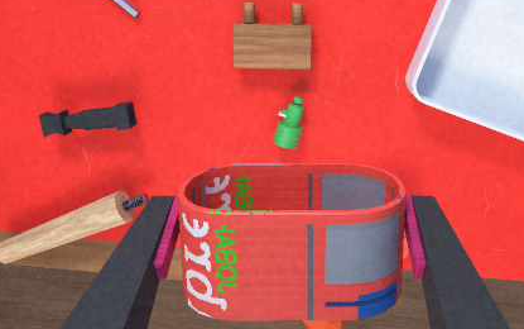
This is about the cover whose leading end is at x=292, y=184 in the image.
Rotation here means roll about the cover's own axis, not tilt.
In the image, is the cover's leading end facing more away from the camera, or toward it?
toward
